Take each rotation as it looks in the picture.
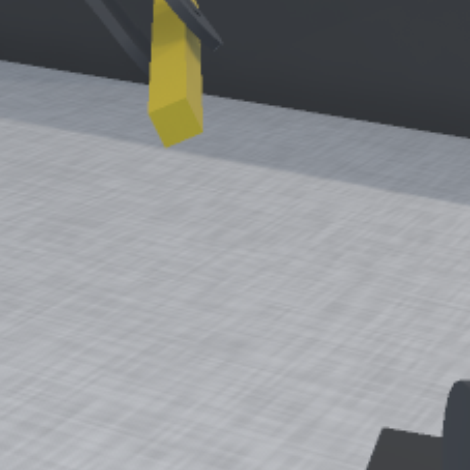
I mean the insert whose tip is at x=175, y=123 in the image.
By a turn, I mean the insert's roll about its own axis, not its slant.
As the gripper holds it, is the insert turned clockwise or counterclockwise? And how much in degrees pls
17° clockwise
